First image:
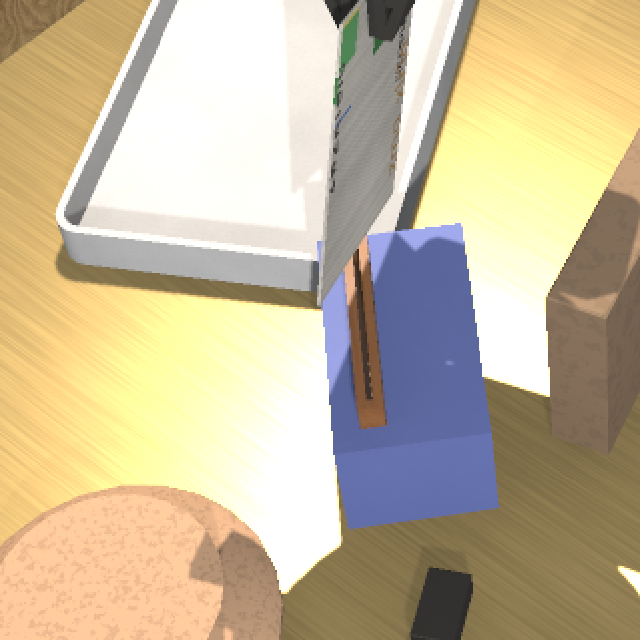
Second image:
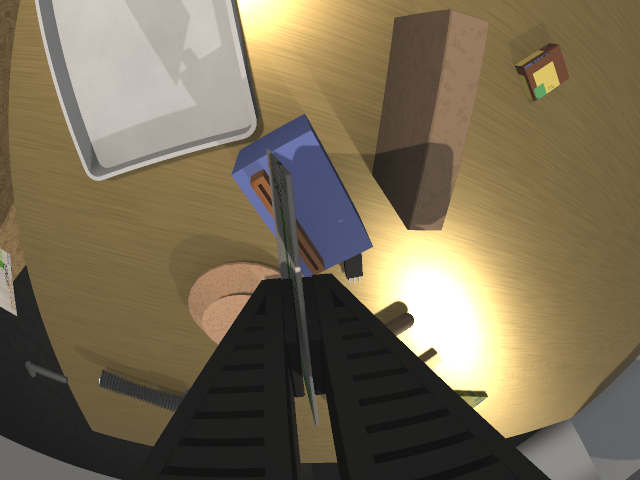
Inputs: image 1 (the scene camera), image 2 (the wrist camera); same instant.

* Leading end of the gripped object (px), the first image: [356, 247]
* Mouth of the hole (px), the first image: [361, 315]
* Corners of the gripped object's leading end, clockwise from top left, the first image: [388, 195], [391, 196], [322, 303], [318, 302]
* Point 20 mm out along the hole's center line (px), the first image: [353, 268]
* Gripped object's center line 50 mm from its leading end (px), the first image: [370, 94]
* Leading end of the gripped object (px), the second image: [274, 213]
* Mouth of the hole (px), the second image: [290, 230]
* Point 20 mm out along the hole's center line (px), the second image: [292, 256]
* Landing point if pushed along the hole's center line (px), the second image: [274, 203]
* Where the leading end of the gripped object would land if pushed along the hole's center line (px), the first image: [359, 268]
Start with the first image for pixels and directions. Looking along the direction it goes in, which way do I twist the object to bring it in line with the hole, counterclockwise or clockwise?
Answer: Twist it 25.3° counterclockwise.
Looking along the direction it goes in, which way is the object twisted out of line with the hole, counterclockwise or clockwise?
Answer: It's twisted 25.3° clockwise out of line.
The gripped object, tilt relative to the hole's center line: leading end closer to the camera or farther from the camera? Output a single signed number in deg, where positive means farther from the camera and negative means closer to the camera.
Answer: -10.6
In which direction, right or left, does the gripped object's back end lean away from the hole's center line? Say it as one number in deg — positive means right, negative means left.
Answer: 11.4
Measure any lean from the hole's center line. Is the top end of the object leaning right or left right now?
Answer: Right
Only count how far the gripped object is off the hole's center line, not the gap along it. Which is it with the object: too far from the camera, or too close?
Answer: Too far from the camera, 16.2 mm.
